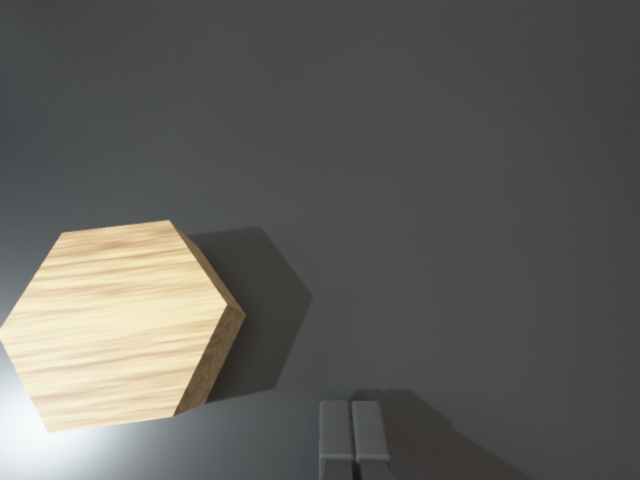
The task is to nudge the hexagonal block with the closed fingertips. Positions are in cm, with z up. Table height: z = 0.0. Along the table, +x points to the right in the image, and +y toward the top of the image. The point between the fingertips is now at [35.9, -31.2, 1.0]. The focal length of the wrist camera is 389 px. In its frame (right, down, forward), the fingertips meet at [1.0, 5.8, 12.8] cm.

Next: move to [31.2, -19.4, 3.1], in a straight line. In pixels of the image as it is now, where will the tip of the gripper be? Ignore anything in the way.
[219, 75]

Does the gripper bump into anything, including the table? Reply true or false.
false

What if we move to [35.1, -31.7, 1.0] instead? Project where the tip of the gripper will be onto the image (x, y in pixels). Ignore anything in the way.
[325, 430]

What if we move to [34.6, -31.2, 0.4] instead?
[310, 414]
